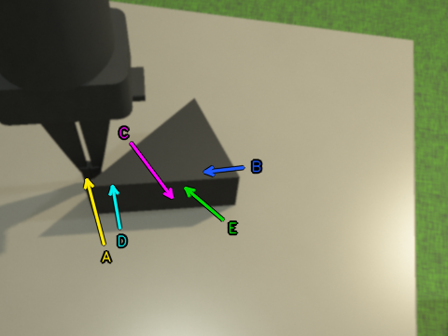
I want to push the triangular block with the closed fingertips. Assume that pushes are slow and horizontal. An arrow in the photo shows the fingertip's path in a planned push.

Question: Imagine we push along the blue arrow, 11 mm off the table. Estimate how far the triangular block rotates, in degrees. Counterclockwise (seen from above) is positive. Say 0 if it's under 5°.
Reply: 0
